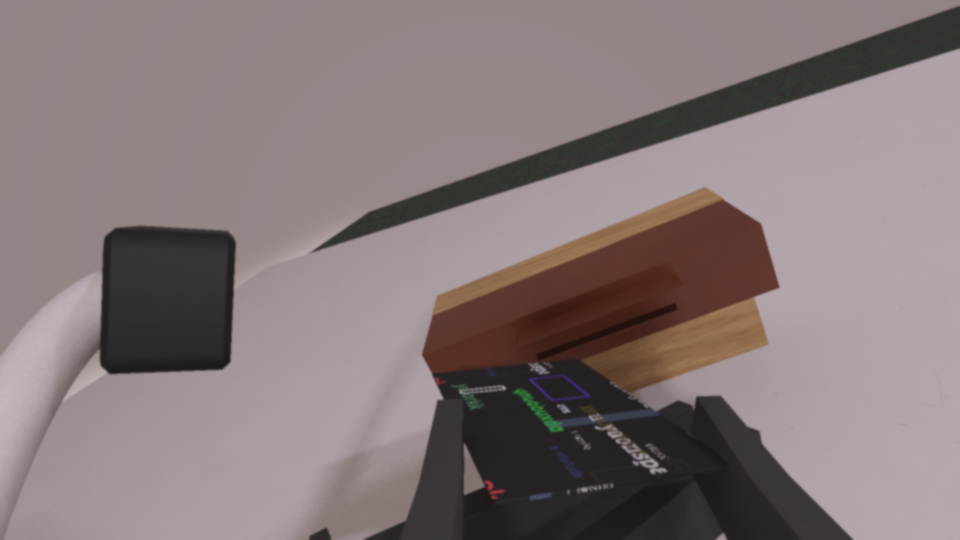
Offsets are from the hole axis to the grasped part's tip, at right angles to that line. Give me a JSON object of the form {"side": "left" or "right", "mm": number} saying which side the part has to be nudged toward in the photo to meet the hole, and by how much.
{"side": "right", "mm": 37.7}
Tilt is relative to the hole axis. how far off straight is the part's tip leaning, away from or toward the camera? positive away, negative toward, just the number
+11°
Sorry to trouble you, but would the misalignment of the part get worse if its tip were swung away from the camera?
Yes
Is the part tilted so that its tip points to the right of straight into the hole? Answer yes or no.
no
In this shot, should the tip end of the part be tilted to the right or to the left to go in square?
It should be tilted to the right.
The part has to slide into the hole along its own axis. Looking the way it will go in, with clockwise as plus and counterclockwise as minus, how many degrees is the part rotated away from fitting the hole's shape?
+24°
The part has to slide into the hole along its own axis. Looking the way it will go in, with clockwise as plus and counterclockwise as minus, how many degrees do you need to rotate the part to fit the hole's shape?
-24°
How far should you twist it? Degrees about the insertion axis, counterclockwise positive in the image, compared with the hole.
+24
